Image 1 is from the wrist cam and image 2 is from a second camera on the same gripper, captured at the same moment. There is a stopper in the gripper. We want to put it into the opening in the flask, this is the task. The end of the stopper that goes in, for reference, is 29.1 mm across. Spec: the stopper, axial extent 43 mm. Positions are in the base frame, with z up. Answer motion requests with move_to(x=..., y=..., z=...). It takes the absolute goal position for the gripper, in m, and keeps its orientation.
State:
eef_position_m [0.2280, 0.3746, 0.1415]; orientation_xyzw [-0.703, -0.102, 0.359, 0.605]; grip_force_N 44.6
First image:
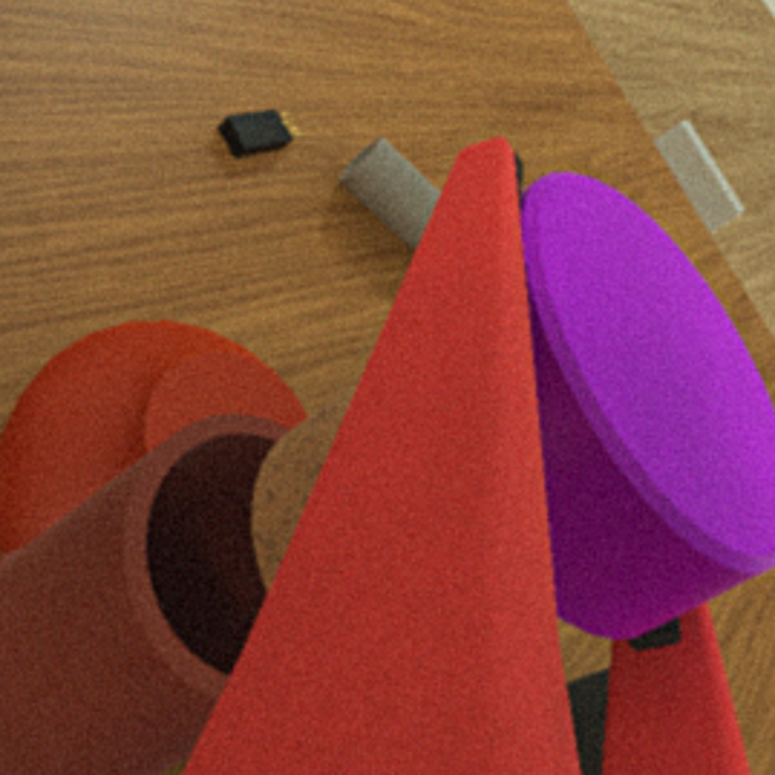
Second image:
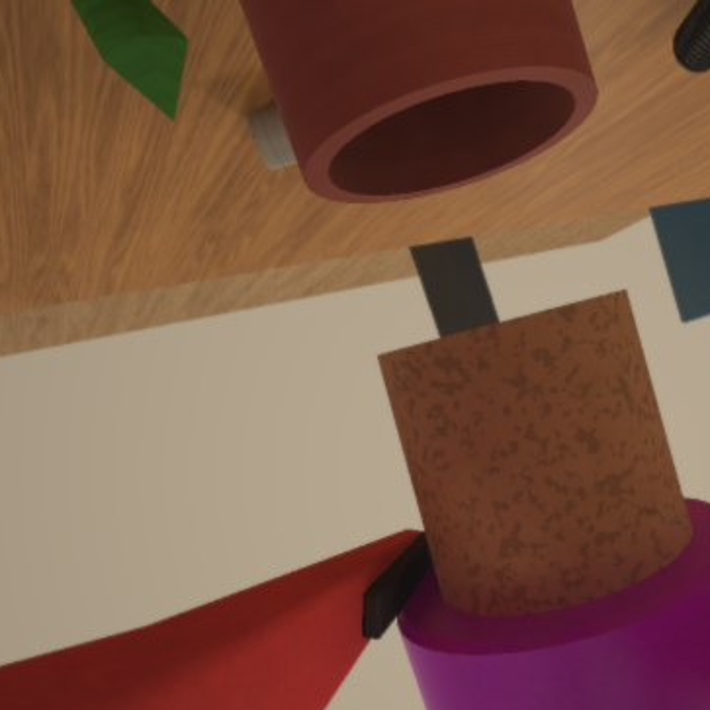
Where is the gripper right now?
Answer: [0.2280, 0.3746, 0.1415]
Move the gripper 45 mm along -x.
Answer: move_to(x=0.1830, y=0.3746, z=0.1415)
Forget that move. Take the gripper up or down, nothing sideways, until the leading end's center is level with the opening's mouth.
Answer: move_to(x=0.2280, y=0.3746, z=0.1203)
